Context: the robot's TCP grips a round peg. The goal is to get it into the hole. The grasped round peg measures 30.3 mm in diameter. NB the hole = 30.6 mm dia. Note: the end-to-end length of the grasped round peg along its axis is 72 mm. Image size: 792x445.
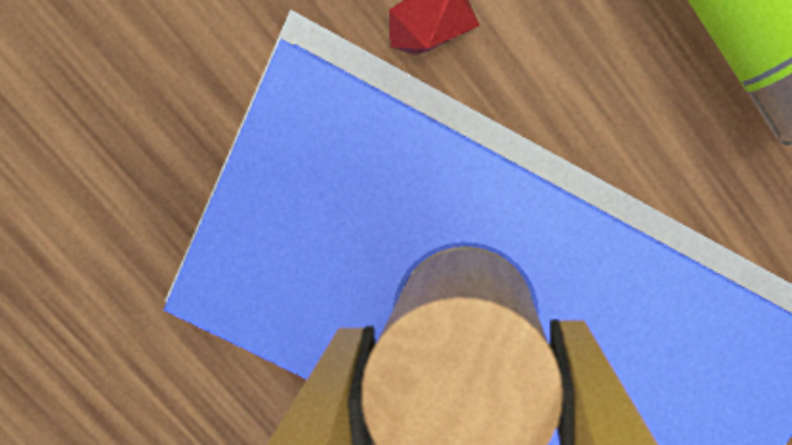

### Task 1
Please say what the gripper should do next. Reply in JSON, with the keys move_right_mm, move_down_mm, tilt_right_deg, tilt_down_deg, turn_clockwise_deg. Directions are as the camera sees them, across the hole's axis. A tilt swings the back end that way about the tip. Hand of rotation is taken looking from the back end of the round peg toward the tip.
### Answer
{"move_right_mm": -0.1, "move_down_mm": 0.0, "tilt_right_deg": -1, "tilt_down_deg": 1, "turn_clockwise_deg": 0}
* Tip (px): (466,319)
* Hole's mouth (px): (466,315)
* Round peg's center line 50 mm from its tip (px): (464,366)
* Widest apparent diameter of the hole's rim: 137 px
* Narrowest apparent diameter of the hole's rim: 133 px
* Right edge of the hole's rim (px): (534,315)
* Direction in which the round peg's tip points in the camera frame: [-0.06, -0.26, 0.96]
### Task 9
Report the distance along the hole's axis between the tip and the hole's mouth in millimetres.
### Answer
Unclear from nearly end-on: roughly 0 to 16 mm. A side view would settle it.
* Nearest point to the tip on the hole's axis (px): (465,318)
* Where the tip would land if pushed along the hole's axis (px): (466,315)
